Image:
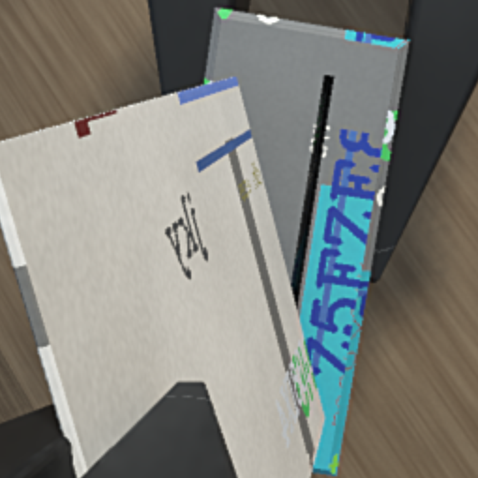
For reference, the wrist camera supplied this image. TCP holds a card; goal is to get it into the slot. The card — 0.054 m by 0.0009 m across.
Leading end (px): (279, 251)
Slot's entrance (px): (300, 252)
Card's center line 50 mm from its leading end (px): (210, 360)
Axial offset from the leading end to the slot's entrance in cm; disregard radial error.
Hard to tell from nearly end-on: probably 0 to 1.4 cm. A look from the side would settle it.
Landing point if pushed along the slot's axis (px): (280, 249)
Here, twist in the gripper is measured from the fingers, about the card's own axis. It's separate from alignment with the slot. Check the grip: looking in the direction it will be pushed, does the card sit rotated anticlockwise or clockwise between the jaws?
It sits rotated anticlockwise between the jaws.
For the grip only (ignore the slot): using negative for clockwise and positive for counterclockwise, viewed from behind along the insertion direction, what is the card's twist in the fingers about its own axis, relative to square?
13.2°
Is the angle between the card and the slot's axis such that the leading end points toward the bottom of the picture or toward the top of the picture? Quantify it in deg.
Up, 1.5°
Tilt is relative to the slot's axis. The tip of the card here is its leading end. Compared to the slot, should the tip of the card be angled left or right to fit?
Left.
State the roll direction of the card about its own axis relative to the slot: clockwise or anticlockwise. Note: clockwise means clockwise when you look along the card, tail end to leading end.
Anticlockwise
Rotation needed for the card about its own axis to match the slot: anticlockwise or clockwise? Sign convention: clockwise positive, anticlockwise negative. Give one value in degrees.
22.9
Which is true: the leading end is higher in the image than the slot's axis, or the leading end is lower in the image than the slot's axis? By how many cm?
Higher, 0.1 cm
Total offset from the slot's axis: 0.3 cm
